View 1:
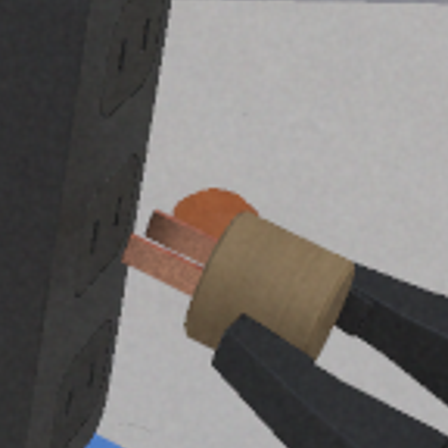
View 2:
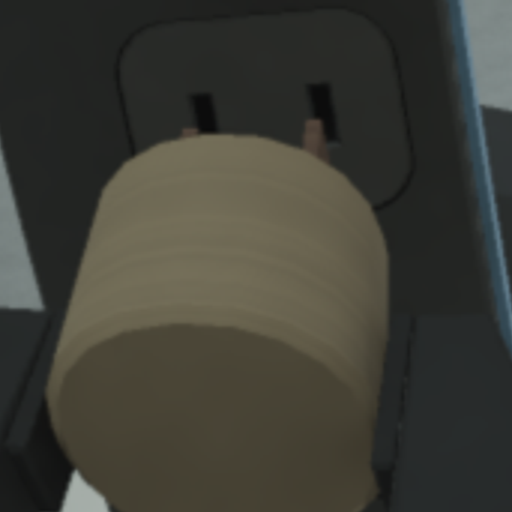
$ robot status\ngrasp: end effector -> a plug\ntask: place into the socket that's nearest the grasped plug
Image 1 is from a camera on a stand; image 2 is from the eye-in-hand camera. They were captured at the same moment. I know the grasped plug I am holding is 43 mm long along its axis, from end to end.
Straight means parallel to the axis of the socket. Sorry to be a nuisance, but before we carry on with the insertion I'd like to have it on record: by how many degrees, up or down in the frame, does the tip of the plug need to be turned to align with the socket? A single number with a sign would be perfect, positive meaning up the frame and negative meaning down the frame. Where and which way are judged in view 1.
-8.4°
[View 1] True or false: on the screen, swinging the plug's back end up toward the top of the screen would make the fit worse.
False
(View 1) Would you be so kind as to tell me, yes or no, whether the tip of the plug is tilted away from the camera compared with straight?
No
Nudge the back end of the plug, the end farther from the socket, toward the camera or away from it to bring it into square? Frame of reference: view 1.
Toward the camera
